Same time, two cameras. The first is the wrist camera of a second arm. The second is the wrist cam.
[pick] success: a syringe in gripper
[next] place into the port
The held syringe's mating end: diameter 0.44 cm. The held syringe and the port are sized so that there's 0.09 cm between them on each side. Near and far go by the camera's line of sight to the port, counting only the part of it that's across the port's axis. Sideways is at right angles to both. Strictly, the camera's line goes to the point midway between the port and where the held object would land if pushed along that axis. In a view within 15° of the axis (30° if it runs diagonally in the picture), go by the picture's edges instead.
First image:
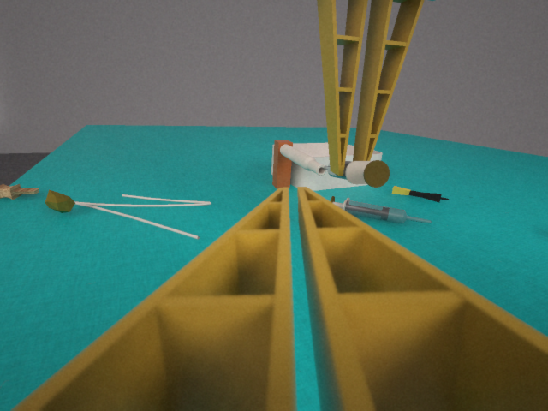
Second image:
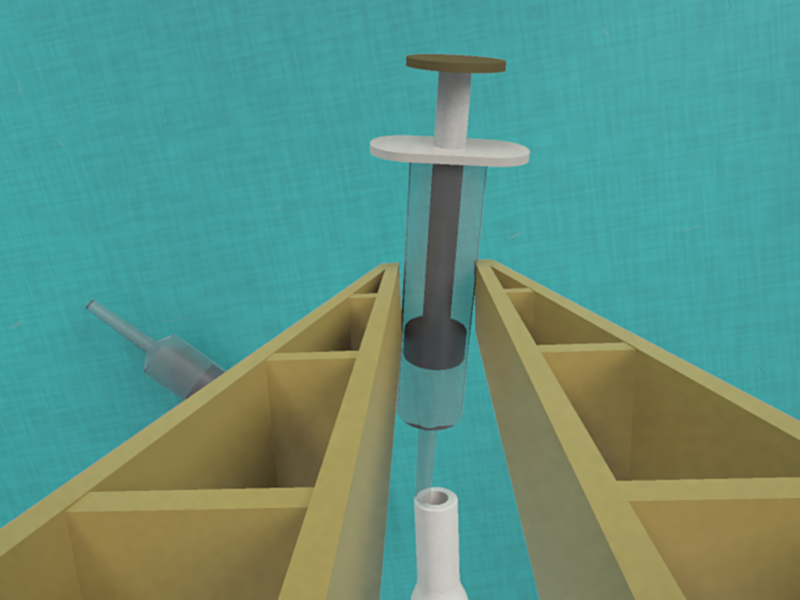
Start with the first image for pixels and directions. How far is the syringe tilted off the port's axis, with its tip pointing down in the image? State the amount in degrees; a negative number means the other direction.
7

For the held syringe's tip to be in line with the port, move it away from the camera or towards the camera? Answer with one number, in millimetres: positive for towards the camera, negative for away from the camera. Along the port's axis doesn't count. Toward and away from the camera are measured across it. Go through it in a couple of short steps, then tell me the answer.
The first image: tip at (325, 167), port at (321, 170)
The second image: tip at (422, 498), port at (435, 497)
Let g be the gap along the axis, d the offset away from the first image's camera, and s the offset downward in the first image
s ≈ -4.0 mm
In the first image it looks 2.1 mm out along the axis: 0.46 g + 0.89 d + 0.01 s = 2.1
In the second image it looks 0.0 mm out along the axis: 0.85 g + 0.23 d + 0.47 s = 0.0
Solving: g = 1.8 mm, d = 1.5 mm
Answer: 1.5

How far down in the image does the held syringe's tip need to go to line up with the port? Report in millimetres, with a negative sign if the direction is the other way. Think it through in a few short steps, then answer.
Tip at (325, 167), port at (321, 170)
Gap along the axis ≈ 1.8 mm
Pushed straight in, it lands at (324, 167)
Its miss has a component of 4.3 px up in the image
Scale that way ≈ 1.07 px/mm
Offset = 4.3 / 1.07 = 4.0 mm
Answer: 4.0

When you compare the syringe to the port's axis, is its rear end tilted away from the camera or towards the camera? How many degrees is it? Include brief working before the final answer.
Tip at (325, 167)
50 mm back along its center line: (346, 170)
If it were straight, that would be at (351, 181)
The difference has a component of 8.9 px towards the camera
At about 1.08 px/mm, that's 8.9 / 1.08 = 8.2 mm
Its rear end leans asin(8.2 / 50) = 9° that way, so its tip points away from the camera
Answer: 9 degrees towards

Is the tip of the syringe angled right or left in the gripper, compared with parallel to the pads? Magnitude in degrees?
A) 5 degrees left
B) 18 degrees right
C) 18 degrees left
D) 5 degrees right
D
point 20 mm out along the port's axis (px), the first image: (330, 175)
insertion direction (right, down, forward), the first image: [-0.26, -0.33, 0.91]
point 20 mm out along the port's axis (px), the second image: (433, 421)
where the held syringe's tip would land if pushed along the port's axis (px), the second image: (423, 505)
